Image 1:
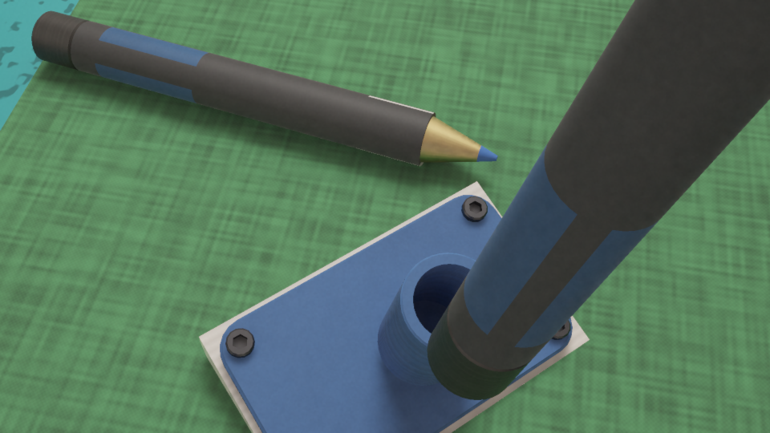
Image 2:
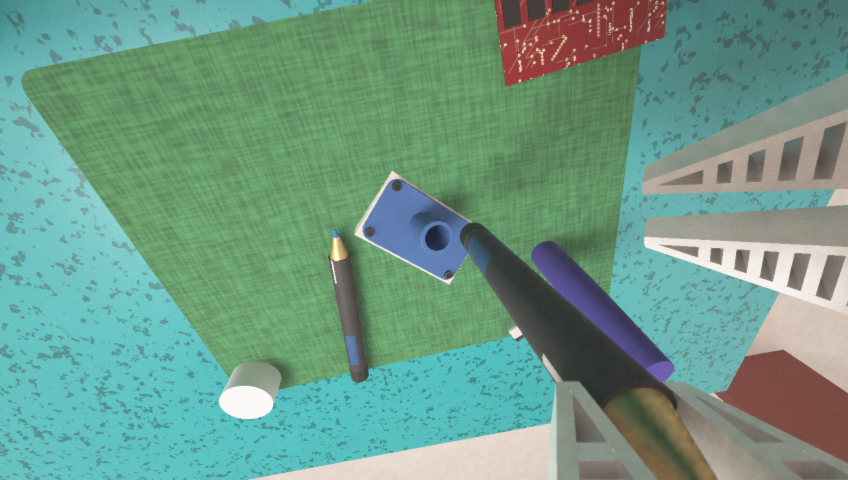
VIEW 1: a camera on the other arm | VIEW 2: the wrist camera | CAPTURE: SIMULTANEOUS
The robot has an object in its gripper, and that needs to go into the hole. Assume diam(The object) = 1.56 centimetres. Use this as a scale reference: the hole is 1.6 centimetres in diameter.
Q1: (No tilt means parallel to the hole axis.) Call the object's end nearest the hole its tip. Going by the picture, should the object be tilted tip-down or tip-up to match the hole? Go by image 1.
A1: tip-up
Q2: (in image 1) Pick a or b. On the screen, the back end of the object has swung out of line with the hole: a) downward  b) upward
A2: b
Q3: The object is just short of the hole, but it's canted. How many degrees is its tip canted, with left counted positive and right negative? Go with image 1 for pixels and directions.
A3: +4°
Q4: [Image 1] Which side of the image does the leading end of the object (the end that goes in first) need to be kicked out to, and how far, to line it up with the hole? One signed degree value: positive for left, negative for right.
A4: -4°
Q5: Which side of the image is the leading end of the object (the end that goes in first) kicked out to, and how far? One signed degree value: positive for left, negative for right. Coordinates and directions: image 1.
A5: 4°
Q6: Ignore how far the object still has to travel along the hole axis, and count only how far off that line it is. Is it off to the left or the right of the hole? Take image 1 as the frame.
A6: left
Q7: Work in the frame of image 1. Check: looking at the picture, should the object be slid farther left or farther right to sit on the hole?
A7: Farther right
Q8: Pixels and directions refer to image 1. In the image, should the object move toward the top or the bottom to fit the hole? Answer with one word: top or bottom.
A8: top
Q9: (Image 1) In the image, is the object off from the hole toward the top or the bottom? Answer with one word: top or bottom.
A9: bottom
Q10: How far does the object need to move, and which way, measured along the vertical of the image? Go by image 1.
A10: 15.4 mm toward the top
